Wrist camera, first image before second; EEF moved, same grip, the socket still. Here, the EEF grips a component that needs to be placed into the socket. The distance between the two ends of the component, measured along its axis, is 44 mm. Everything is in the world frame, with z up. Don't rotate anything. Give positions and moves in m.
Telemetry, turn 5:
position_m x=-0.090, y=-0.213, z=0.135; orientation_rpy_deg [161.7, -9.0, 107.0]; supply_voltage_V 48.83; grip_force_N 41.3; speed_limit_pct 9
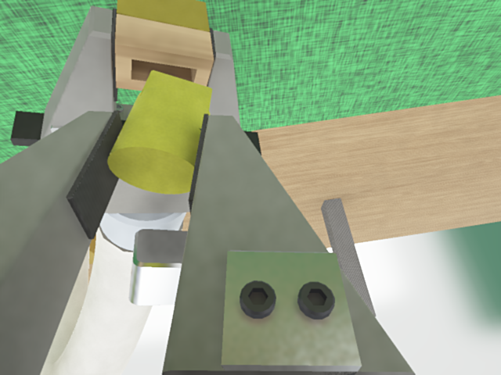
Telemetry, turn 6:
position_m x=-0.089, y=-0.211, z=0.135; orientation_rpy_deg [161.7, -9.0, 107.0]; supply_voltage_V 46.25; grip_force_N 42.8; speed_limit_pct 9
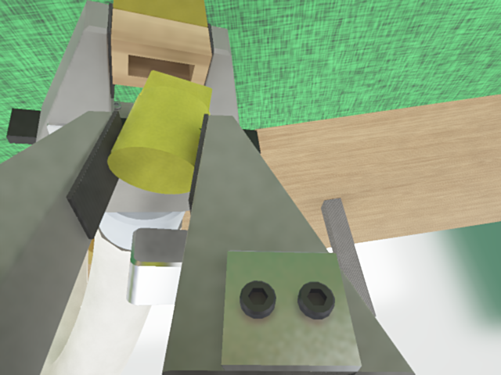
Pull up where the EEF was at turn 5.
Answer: x=-0.090, y=-0.213, z=0.135
